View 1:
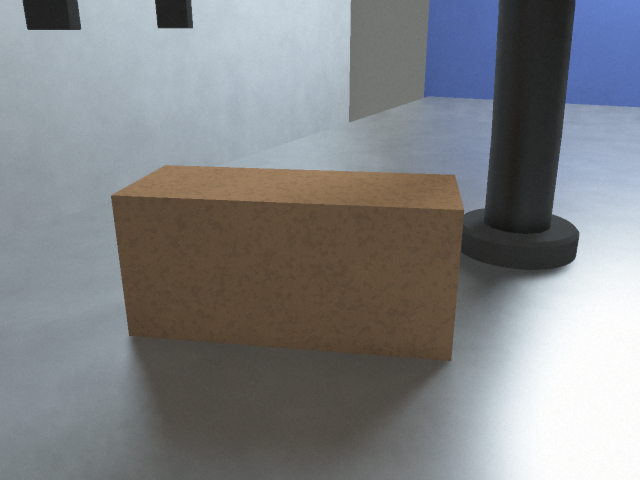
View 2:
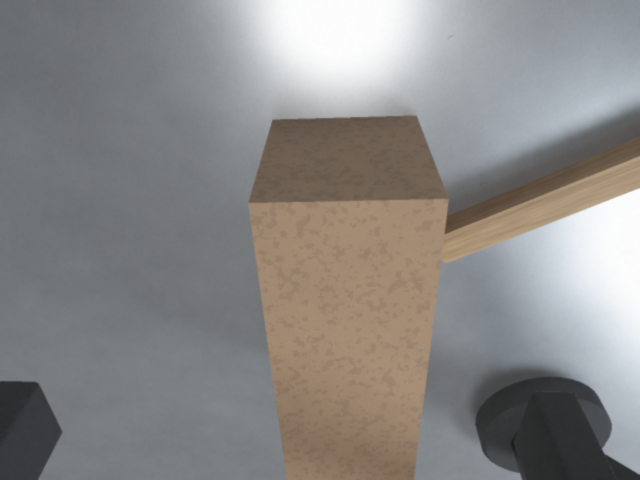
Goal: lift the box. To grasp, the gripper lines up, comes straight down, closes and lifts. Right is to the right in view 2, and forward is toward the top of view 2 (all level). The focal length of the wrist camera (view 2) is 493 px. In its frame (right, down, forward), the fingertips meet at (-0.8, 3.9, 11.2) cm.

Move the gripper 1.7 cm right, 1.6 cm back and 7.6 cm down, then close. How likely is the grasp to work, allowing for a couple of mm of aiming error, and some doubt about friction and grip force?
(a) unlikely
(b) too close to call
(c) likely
a

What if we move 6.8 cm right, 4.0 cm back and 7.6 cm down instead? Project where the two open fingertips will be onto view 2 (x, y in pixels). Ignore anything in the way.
(340, 315) and (611, 319)

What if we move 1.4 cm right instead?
(113, 409) and (584, 418)

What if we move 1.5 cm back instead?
(70, 445) and (507, 454)
